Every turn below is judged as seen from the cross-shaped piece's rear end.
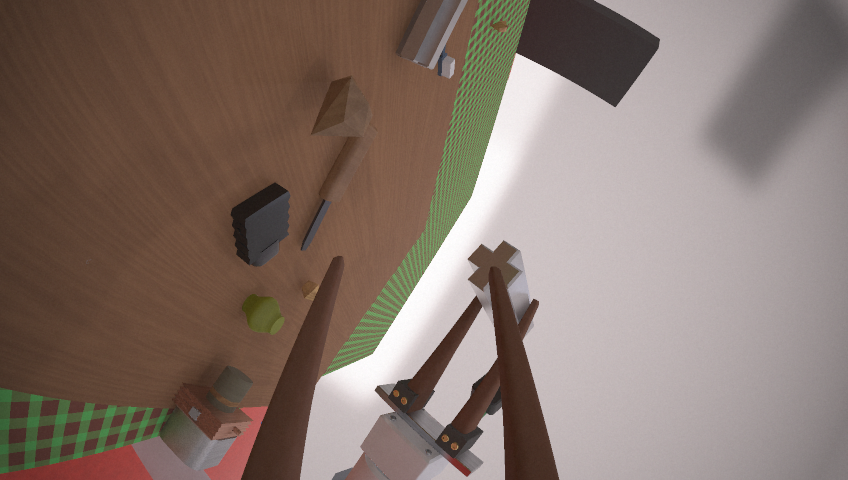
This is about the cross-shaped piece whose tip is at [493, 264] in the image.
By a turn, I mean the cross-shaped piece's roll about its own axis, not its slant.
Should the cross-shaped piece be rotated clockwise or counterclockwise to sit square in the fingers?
clockwise
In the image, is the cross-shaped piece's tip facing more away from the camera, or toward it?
toward
